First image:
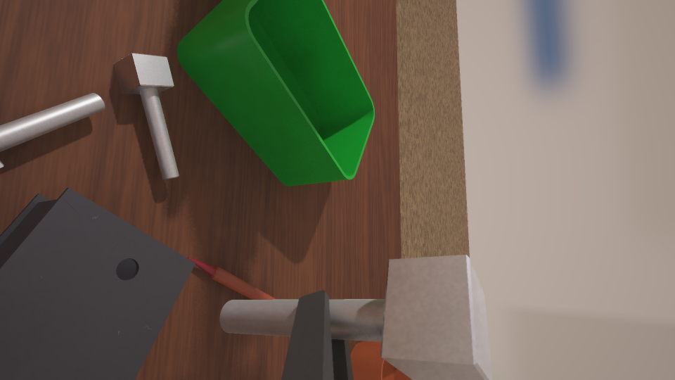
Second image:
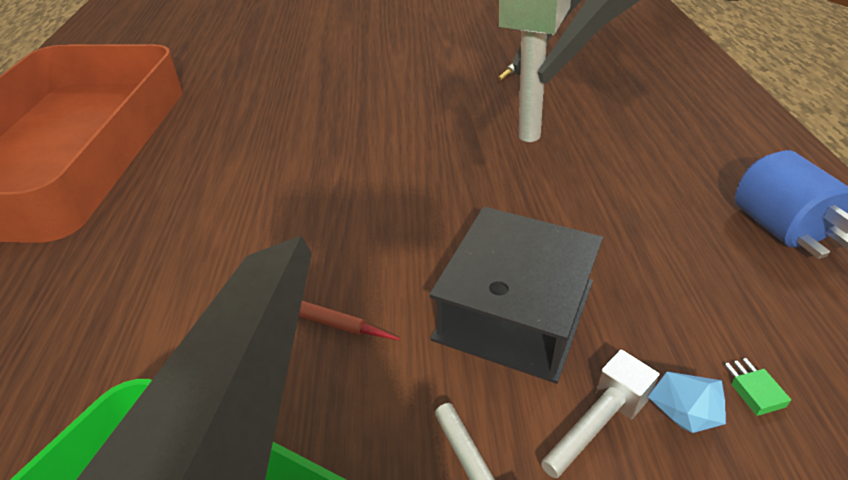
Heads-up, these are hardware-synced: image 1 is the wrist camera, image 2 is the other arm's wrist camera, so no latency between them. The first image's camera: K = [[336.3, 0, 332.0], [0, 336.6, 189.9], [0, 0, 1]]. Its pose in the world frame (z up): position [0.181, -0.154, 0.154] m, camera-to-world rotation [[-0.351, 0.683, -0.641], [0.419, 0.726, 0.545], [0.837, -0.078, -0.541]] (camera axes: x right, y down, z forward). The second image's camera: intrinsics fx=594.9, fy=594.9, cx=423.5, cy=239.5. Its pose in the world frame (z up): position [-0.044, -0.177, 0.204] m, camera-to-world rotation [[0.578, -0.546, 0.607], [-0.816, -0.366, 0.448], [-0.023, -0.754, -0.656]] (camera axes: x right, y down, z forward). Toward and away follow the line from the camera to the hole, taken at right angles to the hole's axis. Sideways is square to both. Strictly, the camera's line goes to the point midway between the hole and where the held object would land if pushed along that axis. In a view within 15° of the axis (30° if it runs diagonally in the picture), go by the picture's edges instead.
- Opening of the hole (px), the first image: (127, 269)
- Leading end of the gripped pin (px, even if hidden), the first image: (230, 316)
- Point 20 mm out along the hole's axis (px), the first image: (152, 271)
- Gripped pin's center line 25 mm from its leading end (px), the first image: (301, 318)
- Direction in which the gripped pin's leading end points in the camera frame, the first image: [-0.87, 0.15, 0.46]
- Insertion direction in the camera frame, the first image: [-0.84, 0.08, 0.54]
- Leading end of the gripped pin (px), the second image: (529, 136)
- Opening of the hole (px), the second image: (498, 288)
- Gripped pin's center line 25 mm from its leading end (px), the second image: (531, 83)
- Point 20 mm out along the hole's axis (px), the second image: (501, 258)
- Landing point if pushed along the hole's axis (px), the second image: (514, 274)
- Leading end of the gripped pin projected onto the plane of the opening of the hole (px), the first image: (102, 292)

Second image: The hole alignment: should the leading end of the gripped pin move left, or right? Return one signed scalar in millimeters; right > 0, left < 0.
-7.0

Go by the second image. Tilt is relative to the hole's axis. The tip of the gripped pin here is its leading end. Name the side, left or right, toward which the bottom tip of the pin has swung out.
right

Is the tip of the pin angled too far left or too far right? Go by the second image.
Too far right

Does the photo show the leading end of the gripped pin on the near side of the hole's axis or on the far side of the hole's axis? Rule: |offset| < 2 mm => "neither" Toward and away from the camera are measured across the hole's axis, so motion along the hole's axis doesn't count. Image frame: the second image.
Far side

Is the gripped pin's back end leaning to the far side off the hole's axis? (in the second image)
No

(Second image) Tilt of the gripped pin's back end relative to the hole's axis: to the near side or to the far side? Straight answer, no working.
Near side

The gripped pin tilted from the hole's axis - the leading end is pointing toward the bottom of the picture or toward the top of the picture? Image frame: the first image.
Down

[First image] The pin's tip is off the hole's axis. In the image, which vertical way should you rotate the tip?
Up
